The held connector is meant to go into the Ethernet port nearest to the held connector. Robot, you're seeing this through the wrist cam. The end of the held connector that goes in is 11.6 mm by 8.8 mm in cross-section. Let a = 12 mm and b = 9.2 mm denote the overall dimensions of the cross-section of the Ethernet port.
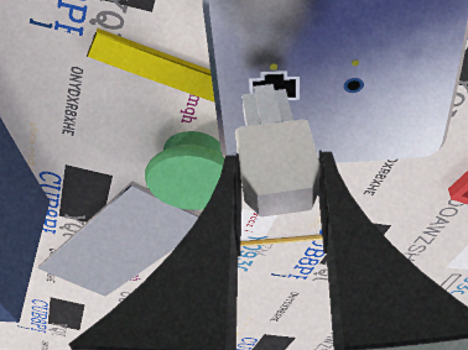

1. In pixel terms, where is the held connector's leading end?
(264, 100)
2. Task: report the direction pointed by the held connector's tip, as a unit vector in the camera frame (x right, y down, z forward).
[-0.11, -0.52, 0.85]
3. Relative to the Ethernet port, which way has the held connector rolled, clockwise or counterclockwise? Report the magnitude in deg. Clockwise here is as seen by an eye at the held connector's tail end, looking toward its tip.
0 degrees
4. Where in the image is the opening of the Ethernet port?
(274, 89)
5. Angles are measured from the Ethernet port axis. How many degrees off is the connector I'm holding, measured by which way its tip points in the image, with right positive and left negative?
-7°
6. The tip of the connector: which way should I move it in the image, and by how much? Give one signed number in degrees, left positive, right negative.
-7°
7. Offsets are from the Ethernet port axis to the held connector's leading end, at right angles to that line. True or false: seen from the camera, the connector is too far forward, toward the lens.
True
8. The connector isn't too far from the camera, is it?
No, it isn't.
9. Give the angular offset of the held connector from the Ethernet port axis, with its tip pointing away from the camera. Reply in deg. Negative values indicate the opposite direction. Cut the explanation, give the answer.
4
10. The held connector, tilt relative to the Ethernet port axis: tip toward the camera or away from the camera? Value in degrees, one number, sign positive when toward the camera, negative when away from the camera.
-4
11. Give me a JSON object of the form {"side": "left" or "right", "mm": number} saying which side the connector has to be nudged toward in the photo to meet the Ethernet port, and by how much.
{"side": "right", "mm": 2.9}
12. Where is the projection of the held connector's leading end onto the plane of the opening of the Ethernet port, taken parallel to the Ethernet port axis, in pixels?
(263, 81)
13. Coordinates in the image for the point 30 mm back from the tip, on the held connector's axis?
(281, 182)
